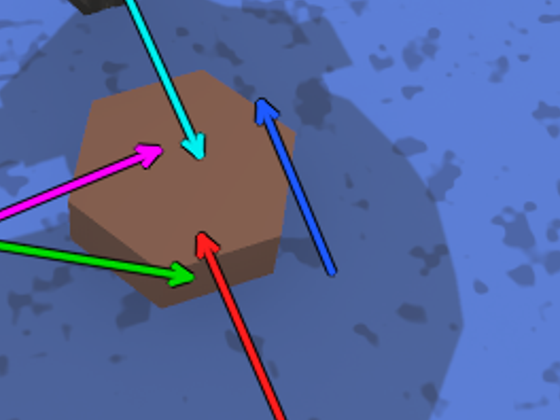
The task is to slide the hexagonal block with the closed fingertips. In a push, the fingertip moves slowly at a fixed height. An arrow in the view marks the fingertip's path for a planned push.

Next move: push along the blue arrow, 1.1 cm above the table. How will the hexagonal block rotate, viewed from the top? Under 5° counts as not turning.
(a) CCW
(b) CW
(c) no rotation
a
